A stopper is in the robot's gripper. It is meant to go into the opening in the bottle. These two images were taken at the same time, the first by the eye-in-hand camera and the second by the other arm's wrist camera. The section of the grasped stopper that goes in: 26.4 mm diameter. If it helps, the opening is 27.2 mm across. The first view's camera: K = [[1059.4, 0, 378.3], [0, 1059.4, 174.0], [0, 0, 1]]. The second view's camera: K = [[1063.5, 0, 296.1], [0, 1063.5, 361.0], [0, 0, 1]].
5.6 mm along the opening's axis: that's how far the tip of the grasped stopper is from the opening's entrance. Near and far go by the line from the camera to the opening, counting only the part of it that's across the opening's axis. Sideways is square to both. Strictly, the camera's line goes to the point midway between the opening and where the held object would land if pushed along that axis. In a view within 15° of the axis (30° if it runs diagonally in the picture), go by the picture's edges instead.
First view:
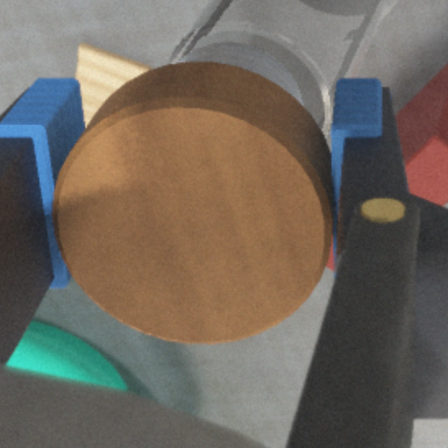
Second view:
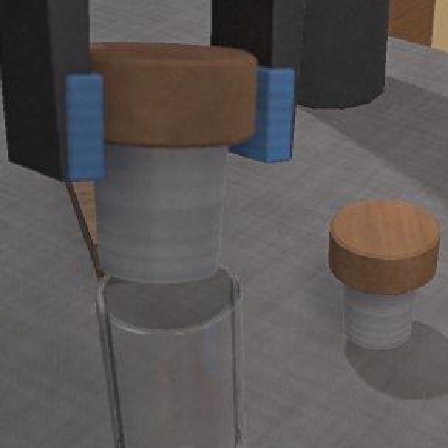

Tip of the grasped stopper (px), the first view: [232, 110]
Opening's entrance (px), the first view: [248, 99]
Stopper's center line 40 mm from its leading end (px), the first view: [194, 222]
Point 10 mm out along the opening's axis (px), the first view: [229, 132]
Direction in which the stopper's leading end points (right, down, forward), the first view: [0.00, -0.43, 0.90]
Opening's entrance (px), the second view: [168, 290]
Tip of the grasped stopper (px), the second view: [159, 266]
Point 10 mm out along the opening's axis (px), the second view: [165, 249]
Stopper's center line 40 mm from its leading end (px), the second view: [160, 64]
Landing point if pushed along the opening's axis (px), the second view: [161, 288]
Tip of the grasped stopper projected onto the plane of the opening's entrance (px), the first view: [242, 92]
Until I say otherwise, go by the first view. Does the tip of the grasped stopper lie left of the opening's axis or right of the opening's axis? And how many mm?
Left, 1.5 mm
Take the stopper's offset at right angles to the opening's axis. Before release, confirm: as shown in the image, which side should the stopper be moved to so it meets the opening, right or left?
Right
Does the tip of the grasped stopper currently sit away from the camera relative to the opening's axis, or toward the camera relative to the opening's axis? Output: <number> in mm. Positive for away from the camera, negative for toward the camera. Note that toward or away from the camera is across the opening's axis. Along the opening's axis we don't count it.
-0.8
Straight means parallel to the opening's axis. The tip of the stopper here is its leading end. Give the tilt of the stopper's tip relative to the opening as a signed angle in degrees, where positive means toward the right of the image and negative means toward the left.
-5°
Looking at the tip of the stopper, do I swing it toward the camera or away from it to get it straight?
Toward
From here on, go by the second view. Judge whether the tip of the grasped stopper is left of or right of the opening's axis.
Left
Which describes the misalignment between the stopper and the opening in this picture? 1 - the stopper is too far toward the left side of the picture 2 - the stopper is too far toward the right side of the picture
1
